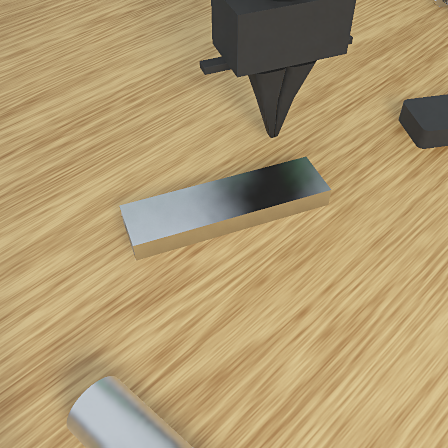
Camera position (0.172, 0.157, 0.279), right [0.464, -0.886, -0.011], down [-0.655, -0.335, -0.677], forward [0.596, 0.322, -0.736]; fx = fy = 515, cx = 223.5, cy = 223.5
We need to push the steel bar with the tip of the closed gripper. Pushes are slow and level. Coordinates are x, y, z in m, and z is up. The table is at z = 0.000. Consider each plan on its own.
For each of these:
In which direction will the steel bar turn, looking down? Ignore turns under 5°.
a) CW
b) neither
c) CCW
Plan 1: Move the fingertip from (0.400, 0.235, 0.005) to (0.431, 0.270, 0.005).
c
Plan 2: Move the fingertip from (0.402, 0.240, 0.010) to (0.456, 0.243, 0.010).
c
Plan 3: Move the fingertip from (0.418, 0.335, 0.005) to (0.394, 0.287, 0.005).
c
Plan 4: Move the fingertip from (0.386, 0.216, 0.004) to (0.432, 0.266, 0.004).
c
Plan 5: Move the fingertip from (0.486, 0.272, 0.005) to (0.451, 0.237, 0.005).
a
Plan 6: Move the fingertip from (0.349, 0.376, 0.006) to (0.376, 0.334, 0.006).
b
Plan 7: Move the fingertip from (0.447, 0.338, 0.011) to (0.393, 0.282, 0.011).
c
